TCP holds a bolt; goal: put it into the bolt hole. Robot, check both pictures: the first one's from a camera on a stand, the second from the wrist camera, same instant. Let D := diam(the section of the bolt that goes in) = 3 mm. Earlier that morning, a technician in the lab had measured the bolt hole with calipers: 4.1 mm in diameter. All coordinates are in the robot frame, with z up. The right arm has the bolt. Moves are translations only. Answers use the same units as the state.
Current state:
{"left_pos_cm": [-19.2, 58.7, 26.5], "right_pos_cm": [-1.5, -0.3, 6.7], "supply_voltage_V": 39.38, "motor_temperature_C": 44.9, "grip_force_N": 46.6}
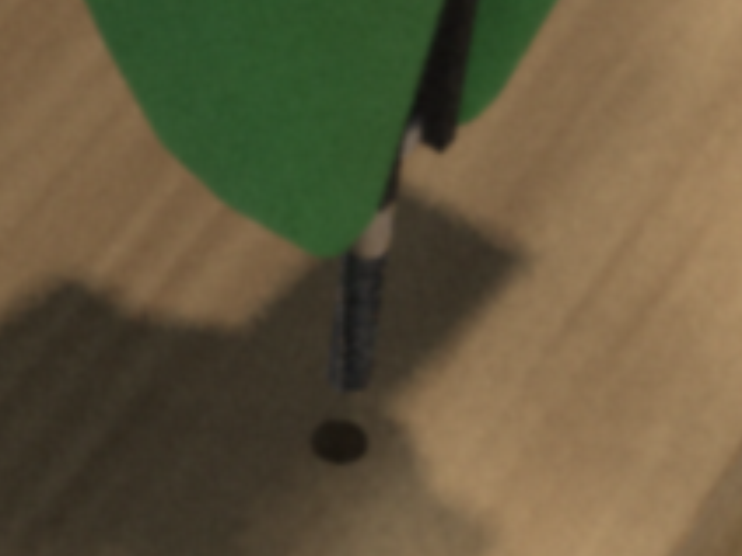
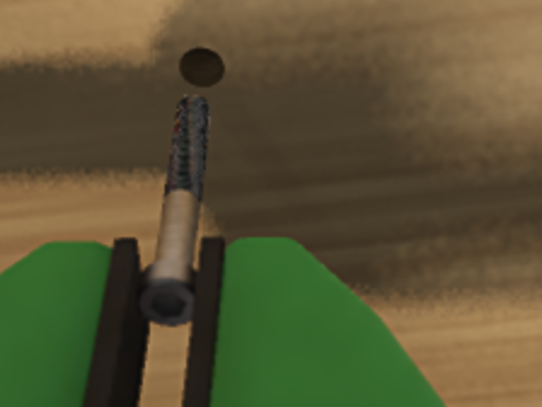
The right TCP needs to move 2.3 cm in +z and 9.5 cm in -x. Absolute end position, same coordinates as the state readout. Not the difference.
[-11.0, -0.3, 9.0]
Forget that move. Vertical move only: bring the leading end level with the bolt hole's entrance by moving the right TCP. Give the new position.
[-1.5, -0.3, 6.0]
